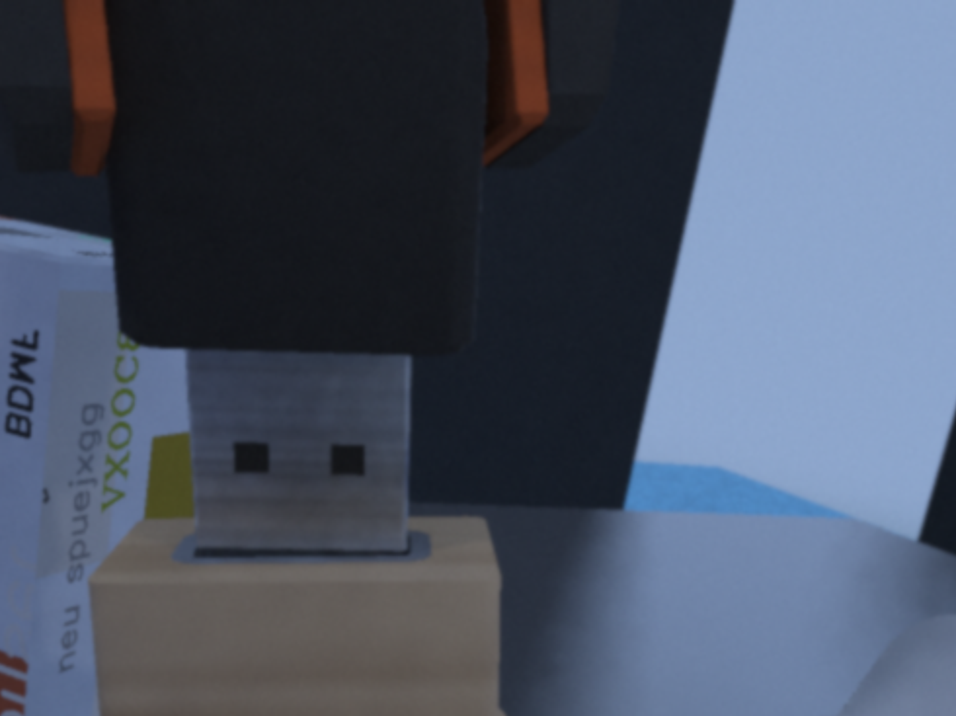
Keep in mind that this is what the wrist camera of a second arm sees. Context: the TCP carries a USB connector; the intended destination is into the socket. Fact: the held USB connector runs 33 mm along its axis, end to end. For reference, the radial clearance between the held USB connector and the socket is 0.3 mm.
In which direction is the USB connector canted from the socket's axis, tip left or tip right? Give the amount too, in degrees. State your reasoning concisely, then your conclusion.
Tip at [304, 536]
20 mm back along its center line: [298, 183]
If it were straight, that would be at [292, 179]
The difference has a component of 5.6 px right
At about 19.04 px/mm, that's 5.6 / 19.04 = 0.3 mm
Its back end leans asin(0.3 / 20) = 1° that way, so its tip points left
So: left, 1 degree
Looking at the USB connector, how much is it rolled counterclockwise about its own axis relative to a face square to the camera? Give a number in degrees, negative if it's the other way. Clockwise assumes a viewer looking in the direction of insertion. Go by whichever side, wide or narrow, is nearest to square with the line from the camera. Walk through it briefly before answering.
Across its tip, its midline runs from [201, 534] to [406, 538]
Square to the camera, that would run from [200, 538] to [406, 535]
So it's rolled about 5° clockwise
So: -5
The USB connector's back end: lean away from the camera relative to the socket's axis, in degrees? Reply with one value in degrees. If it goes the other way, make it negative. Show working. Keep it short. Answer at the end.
If it were straight, the USB connector would be seen about 76° from end-on
It's seen about 66° from end-on
Its back end leans 76 - 66 = 10° toward the camera, so its tip points away from the camera
So: -10
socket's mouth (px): [304, 546]
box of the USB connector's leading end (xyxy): [195, 519, 406, 554]
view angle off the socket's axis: 75 degrees
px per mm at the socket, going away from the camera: 4.3
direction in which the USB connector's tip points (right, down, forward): [-0.04, 0.90, 0.44]
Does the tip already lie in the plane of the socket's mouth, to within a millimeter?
yes
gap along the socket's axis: 0.6 mm
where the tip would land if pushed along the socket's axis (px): [304, 546]
